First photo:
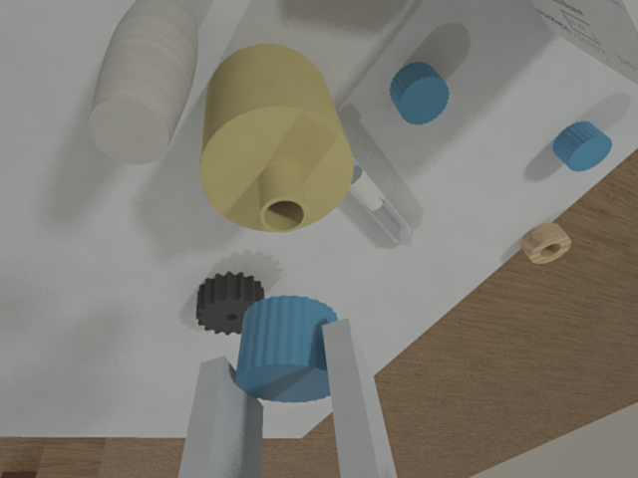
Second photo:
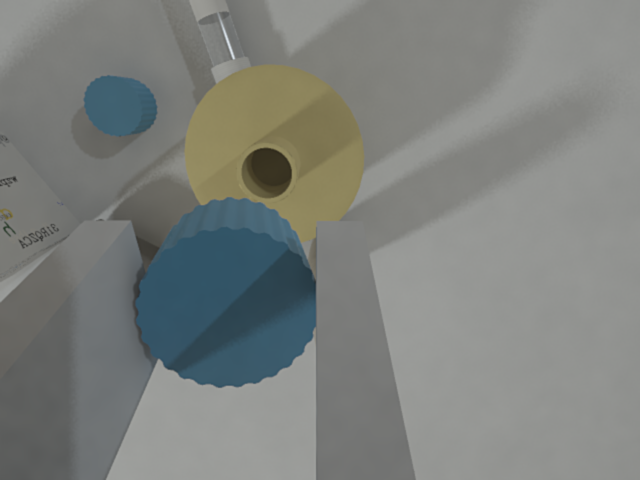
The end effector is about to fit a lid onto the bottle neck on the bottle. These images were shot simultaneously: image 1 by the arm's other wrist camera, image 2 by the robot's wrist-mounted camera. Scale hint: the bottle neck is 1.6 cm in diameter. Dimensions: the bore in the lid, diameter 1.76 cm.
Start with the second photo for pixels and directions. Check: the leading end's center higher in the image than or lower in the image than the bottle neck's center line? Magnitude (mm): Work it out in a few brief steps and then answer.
Leading end at (235, 265), bottle neck at (266, 173)
Gap along the axis ≈ 43.9 mm
Pushed straight on, it lands at (267, 200)
Its miss has a component of 27.1 px toward the bottom of the picture
Scale that way ≈ 3.8 px/mm
Offset = 27.1 / 3.8 = 7.1 mm
=> 7.1 mm lower
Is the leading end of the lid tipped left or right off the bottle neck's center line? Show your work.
Leading end at (235, 265)
10 mm back along its center line: (233, 293)
If it were straight, that would be at (220, 294)
The difference has a component of 12.2 px right
At about 7.4 px/mm, that's 12.2 / 7.4 = 1.6 mm
Its tail end leans asin(1.6 / 10) = 9° that way, so its leading end points left
=> Left
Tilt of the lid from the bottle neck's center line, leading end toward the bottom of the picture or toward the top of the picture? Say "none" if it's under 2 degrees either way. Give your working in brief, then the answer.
Leading end at (235, 265)
10 mm back along its center line: (233, 293)
If it were straight, that would be at (220, 294)
The difference has a component of 0.1 px toward the top of the picture
At about 6.68 px/mm, that's 0.1 / 6.68 = 0.0 mm
Its tail end leans asin(0.0 / 10) = 0° that way
=> none
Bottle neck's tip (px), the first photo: (284, 216)
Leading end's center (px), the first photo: (291, 320)
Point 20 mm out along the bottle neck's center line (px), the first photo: (290, 262)
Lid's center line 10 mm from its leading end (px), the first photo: (289, 361)
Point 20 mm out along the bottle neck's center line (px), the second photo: (255, 189)
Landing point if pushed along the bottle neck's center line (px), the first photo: (276, 200)
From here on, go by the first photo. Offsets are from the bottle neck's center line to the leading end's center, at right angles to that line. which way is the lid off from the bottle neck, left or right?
left
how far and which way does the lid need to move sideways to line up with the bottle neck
1.8 mm right
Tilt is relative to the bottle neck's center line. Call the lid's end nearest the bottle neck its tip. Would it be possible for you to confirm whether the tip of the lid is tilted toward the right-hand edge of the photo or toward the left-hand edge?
It is tilted toward the right-hand edge.
